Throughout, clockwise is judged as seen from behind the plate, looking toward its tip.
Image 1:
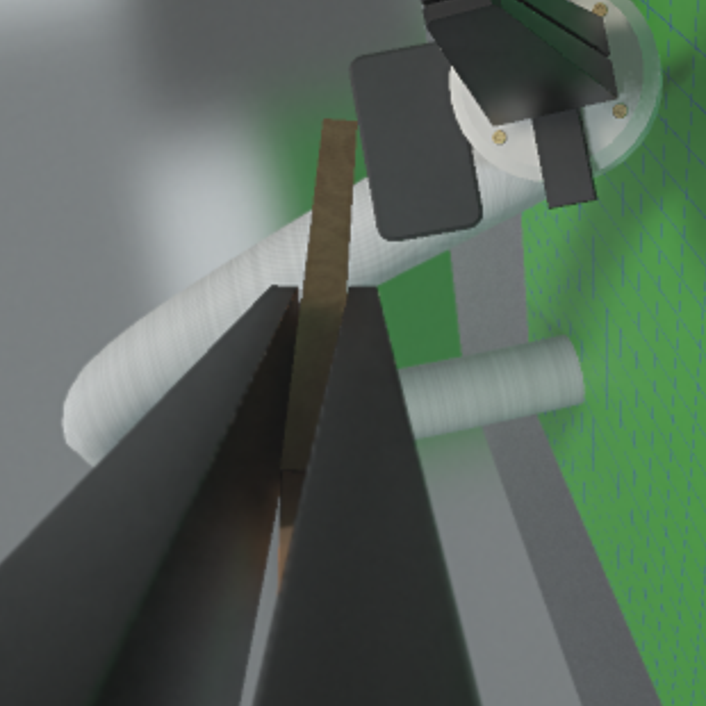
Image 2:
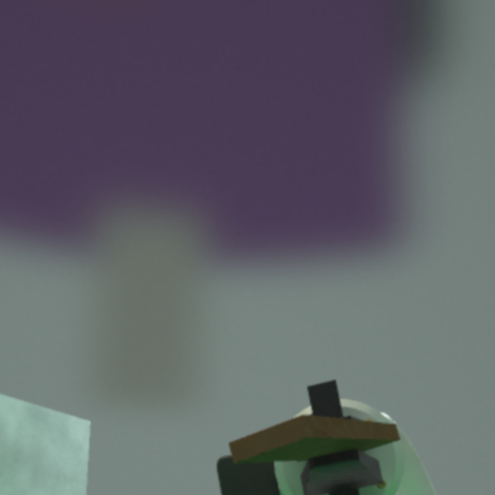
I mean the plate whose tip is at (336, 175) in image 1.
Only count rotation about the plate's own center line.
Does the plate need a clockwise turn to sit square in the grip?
no
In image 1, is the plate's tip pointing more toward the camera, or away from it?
away
